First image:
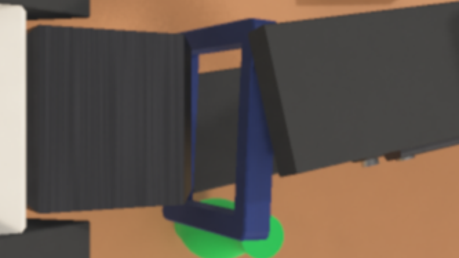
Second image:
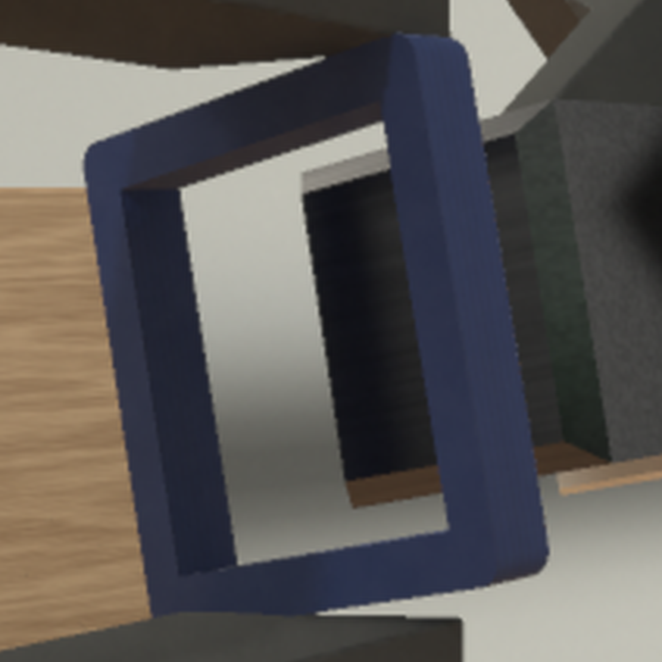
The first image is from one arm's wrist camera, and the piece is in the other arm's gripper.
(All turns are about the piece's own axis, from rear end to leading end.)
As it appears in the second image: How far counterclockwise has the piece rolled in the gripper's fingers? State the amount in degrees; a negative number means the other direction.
8
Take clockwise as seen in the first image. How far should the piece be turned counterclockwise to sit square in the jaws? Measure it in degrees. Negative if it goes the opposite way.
8
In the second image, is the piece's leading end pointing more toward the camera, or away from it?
away
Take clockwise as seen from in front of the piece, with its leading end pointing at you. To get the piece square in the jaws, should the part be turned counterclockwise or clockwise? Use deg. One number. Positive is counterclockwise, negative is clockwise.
8
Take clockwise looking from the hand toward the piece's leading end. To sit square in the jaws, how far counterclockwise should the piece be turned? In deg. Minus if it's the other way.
-8
